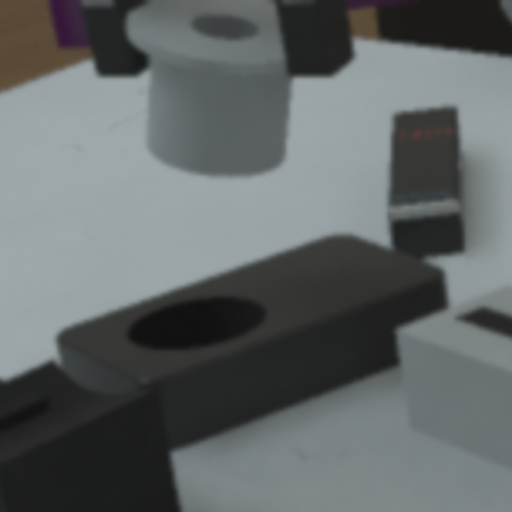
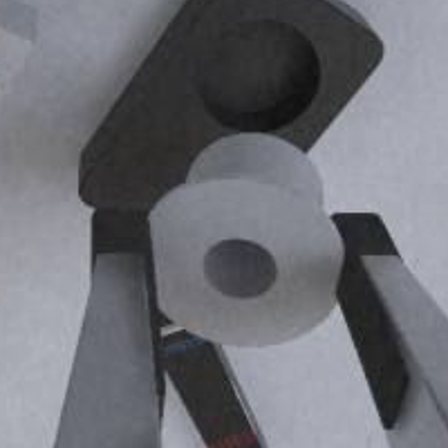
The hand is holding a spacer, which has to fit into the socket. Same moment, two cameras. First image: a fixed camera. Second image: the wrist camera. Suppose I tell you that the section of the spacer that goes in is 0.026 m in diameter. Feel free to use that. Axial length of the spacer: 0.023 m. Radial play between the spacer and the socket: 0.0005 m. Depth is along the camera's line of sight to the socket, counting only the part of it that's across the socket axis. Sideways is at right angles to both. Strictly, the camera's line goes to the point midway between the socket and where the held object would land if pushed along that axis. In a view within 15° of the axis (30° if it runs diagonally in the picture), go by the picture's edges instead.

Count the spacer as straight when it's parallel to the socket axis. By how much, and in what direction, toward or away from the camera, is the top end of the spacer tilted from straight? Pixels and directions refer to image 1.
7° toward the camera
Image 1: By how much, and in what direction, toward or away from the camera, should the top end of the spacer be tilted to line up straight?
7° away from the camera
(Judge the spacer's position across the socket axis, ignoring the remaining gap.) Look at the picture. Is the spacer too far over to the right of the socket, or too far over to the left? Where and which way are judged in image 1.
right
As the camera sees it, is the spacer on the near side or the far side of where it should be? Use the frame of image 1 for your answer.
the far side
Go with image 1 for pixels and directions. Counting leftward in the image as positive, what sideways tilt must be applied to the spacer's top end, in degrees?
13°
